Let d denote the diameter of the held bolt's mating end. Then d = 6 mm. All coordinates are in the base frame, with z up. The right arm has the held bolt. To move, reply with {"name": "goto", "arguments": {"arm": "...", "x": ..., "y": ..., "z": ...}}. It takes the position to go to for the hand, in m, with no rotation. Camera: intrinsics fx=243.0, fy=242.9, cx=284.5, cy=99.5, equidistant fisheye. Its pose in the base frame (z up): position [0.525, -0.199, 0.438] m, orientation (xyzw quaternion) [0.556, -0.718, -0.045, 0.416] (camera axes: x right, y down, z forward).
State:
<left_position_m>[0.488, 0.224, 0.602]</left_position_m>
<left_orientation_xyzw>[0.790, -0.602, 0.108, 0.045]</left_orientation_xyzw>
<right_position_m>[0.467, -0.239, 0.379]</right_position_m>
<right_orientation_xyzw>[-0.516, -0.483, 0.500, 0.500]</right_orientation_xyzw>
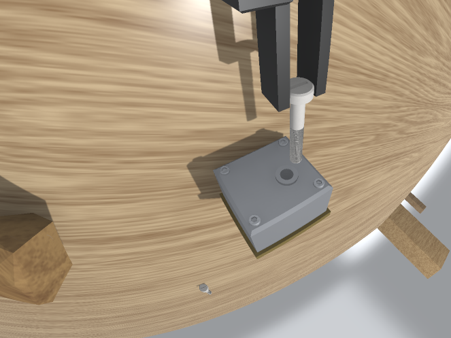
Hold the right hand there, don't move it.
{"name": "goto", "arguments": {"arm": "right", "x": 0.467, "y": -0.239, "z": 0.379}}
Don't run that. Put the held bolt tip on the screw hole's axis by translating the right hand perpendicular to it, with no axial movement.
{"name": "goto", "arguments": {"arm": "right", "x": 0.467, "y": -0.235, "z": 0.377}}
